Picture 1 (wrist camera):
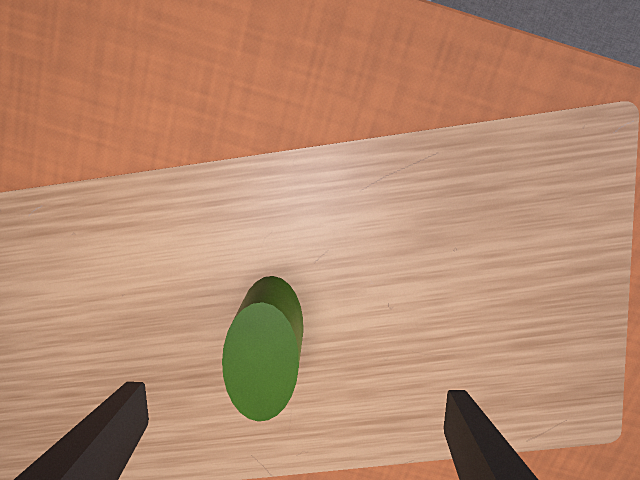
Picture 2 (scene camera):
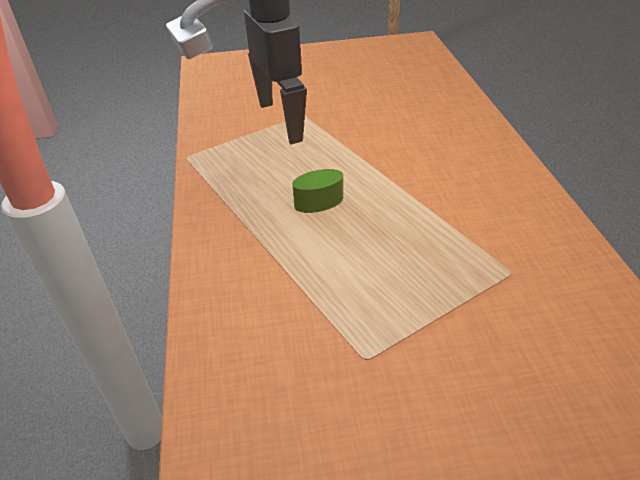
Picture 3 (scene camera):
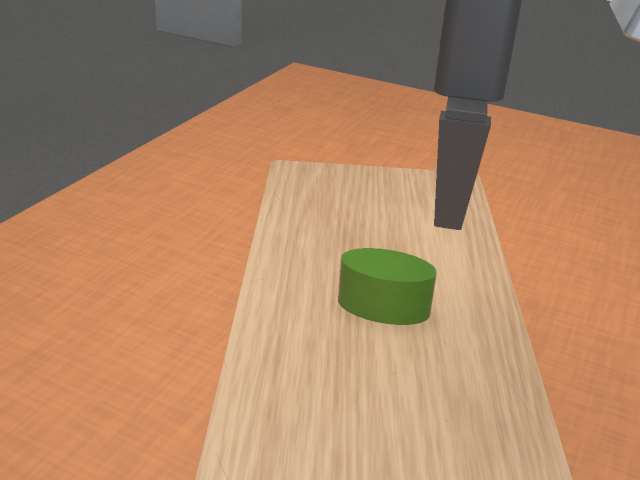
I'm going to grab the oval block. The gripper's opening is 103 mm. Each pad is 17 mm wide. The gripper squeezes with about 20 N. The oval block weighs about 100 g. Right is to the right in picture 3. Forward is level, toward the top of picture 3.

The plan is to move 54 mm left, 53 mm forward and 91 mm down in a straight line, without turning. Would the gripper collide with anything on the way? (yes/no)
no
